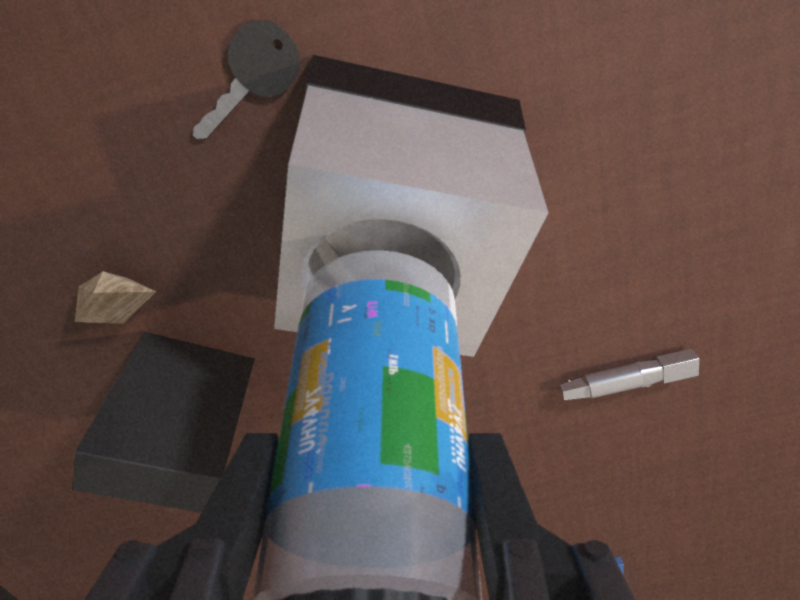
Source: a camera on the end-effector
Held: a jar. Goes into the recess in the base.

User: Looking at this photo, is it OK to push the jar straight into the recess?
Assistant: Yes. It's lined up and straight, so push it straight in.
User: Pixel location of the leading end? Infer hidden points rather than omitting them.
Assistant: (379, 303)
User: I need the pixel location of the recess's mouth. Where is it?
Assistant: (380, 282)
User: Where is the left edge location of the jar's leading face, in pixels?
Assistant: (310, 300)
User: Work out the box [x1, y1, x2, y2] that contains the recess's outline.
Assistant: [306, 224, 454, 331]
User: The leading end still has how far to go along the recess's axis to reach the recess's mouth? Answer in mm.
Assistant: 10.3 mm
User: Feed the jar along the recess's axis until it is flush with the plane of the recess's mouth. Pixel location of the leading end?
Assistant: (380, 283)
